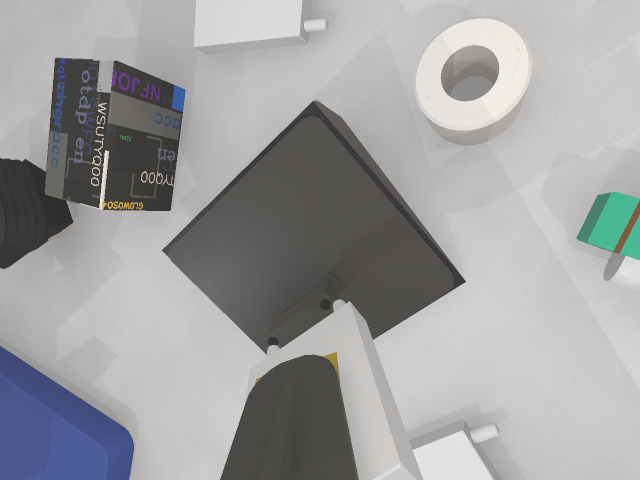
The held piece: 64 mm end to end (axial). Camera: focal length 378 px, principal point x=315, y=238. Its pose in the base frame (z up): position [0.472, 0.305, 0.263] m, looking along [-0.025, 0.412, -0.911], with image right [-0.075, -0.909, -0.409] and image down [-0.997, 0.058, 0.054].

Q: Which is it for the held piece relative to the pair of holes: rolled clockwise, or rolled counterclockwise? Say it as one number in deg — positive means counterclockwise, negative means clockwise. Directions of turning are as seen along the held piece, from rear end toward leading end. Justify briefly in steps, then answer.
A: Across its leading end, its midline runs from x=269, y=352 to x=344, y=300
Matched to the pair of holes, that would run from x=272, y=355 to x=341, y=297
So it's rolled about 6° clockwise
=> -6

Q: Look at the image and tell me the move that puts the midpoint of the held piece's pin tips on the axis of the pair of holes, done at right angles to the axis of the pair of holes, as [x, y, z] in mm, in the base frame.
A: [-6.1, 6.4, -0.7]

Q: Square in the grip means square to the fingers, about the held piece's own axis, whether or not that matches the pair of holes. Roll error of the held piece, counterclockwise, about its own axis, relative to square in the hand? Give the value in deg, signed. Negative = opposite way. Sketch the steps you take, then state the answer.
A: Across its leading end, its midline runs from x=269, y=352 to x=344, y=300
Square in the fingers, that would run from x=262, y=343 to x=349, y=310
So it's rolled about 15° counterclockwise
=> 15

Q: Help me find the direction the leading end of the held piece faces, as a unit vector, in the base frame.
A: [0.30, 0.43, -0.85]

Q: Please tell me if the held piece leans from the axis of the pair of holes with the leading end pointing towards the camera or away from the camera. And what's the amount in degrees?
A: 7° away

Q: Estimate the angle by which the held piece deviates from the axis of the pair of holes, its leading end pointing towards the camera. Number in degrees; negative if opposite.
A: -7

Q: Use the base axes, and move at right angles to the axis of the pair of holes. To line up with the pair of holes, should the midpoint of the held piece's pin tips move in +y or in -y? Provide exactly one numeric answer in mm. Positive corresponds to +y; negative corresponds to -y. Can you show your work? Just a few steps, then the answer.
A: Move right ≈ -2.9 mm, along [-0.40, -0.86, -0.33]
Move away from the camera ≈ 8.4 mm, along [-0.86, 0.47, -0.20]
y: -2.9 × -0.86 + 8.4 × 0.47 = 6.4 mm
=> 6.4

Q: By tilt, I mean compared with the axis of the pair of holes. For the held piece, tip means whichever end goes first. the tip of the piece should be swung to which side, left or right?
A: right

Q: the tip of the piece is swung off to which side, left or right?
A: left

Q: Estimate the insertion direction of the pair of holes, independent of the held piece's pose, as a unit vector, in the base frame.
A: [0.33, 0.21, -0.92]

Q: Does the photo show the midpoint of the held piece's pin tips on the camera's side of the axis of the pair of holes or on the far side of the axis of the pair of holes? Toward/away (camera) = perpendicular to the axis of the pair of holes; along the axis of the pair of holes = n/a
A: camera's side

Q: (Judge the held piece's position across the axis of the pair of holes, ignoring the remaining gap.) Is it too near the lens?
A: Yes

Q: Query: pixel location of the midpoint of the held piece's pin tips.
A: x=305, y=327

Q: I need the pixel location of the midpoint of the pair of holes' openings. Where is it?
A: x=298, y=323

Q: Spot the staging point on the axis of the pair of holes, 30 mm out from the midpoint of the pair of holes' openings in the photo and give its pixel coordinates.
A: x=277, y=381

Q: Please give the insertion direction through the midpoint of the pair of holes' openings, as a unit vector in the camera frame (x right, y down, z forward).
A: [0.17, -0.36, 0.92]

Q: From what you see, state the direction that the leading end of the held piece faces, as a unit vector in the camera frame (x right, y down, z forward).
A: [-0.06, -0.32, 0.94]

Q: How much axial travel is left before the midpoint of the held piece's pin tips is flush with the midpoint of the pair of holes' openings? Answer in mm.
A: 11.9 mm

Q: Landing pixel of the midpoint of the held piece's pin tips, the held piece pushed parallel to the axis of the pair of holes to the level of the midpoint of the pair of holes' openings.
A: x=312, y=308

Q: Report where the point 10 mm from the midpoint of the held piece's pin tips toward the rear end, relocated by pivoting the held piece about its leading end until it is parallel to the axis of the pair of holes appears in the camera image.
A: x=299, y=346
